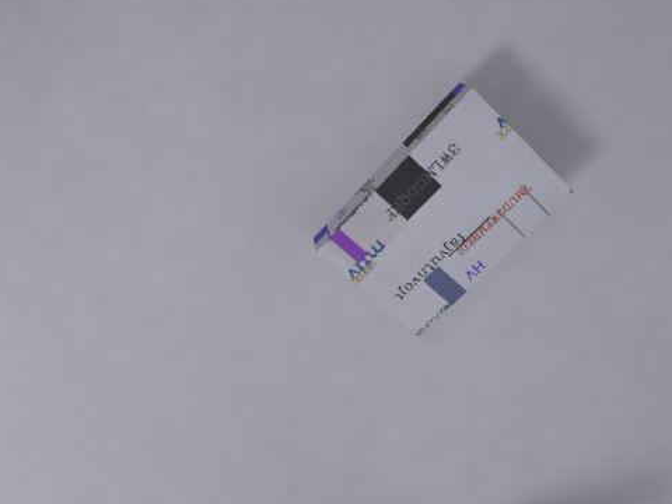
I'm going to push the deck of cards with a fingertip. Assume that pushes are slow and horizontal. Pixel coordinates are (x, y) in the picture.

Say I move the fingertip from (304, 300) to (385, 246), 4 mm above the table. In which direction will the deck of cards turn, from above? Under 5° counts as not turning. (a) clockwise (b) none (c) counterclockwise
b
